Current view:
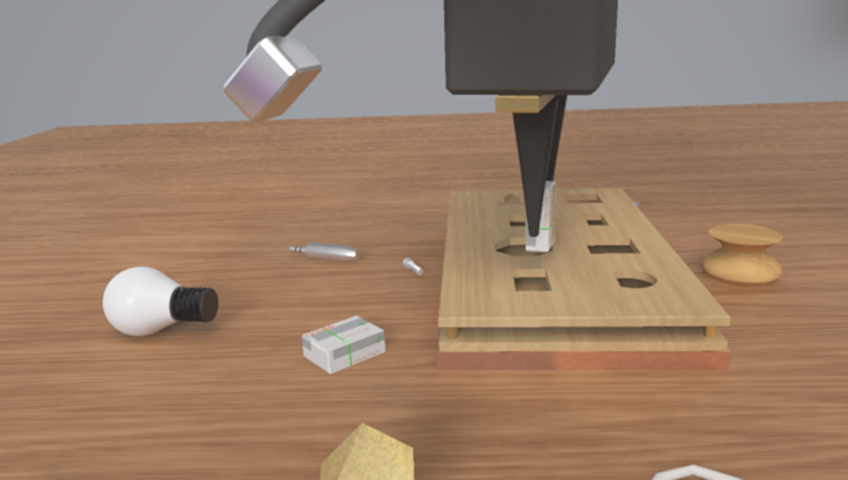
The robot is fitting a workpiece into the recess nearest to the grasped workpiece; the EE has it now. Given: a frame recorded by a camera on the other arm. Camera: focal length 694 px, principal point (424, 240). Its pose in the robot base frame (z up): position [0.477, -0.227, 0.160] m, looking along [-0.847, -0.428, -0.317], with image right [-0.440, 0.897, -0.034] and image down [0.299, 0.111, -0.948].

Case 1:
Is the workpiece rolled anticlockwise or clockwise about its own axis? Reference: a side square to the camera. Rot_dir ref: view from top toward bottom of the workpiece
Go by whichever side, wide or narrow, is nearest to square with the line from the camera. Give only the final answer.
Clockwise
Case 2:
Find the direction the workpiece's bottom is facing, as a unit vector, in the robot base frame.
[0.09, 0.03, -1.00]
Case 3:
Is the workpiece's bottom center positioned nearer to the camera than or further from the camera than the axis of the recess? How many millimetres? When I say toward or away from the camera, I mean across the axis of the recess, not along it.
Further, 15 mm
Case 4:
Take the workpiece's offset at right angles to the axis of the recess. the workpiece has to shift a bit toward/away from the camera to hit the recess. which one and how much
toward, 15 mm
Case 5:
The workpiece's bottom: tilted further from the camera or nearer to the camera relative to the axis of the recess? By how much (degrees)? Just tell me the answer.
Nearer, 6°
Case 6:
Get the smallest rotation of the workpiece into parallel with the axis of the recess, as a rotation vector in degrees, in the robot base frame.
[-2, 5, 0]
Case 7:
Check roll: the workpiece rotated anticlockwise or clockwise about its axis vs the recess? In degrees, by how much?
Clockwise, 14°
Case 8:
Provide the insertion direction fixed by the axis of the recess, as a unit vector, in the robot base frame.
[0.00, 0.00, -1.00]
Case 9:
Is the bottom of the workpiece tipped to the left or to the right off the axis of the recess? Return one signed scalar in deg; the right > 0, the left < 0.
0
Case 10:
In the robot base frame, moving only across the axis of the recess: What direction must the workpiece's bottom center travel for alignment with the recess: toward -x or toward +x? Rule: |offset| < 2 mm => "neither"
+x
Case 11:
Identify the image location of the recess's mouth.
(531, 279)
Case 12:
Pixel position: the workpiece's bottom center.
(540, 246)
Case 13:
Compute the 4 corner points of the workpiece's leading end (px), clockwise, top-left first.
(534, 241), (552, 242), (546, 252), (527, 251)
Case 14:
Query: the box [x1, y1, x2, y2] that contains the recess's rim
[511, 269, 552, 291]
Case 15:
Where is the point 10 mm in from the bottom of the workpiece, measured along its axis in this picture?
(540, 226)
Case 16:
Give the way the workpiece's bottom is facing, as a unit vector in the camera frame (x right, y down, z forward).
[0.02, 0.97, 0.22]
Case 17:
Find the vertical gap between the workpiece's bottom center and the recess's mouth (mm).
11 mm
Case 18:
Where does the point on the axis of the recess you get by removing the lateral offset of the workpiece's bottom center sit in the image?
(531, 257)
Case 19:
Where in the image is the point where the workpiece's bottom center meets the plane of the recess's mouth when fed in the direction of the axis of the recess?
(539, 268)
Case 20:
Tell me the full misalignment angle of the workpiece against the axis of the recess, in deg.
6°
